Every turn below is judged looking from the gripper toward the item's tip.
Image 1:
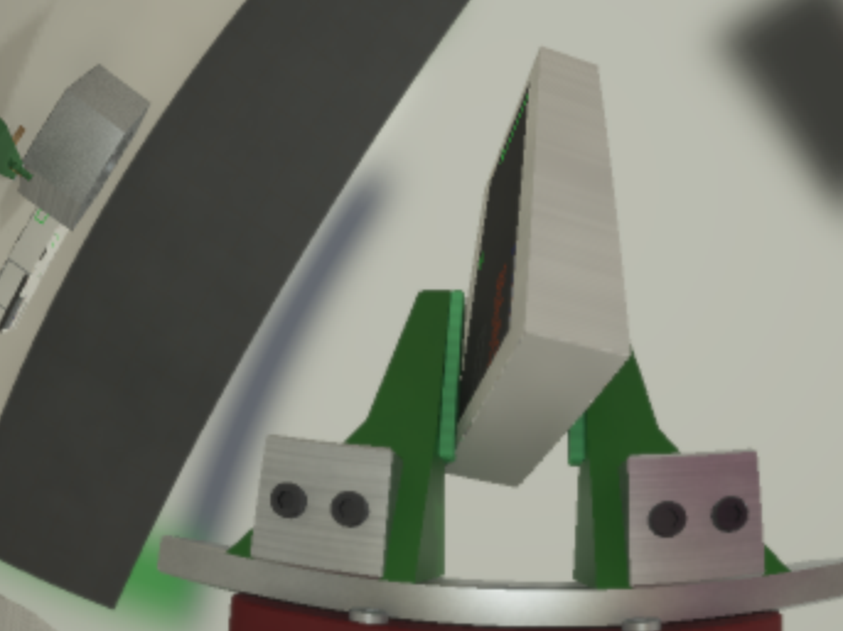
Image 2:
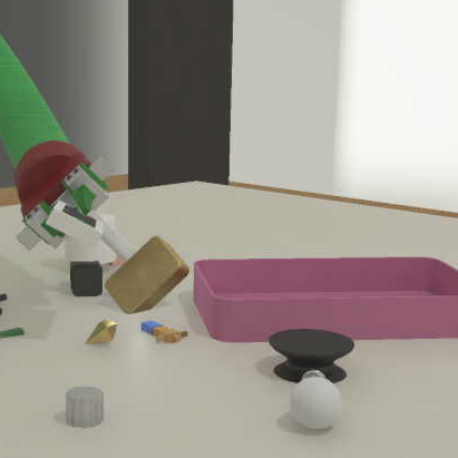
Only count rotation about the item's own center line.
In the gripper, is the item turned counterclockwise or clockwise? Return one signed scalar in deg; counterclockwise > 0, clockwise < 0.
-18.1
